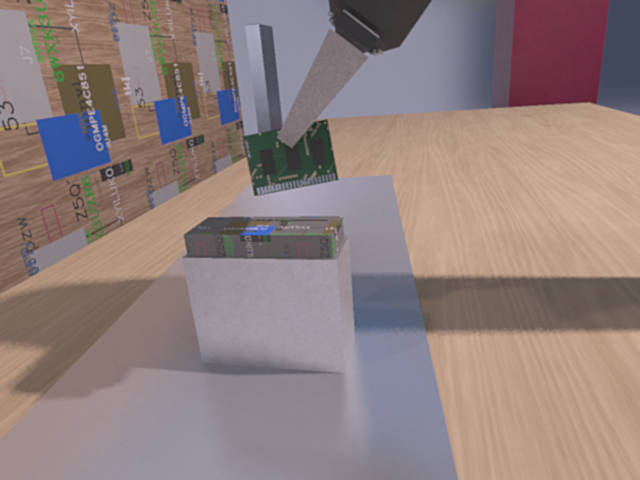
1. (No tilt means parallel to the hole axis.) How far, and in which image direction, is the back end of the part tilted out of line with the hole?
5.0° to the left

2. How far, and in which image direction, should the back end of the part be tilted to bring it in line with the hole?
5.0° to the right

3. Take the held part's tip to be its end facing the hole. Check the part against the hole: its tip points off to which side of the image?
Right

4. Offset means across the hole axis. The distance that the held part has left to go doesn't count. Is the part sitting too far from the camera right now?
Yes

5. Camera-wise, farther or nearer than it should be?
Farther

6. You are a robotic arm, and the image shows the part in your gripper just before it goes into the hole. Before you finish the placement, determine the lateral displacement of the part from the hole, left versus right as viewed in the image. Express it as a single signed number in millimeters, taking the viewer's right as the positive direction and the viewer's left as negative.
+8.4 mm

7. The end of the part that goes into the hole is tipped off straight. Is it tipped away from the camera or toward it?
toward

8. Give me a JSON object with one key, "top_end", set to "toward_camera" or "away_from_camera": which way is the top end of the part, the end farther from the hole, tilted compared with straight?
{"top_end": "away_from_camera"}

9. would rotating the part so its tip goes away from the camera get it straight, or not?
yes
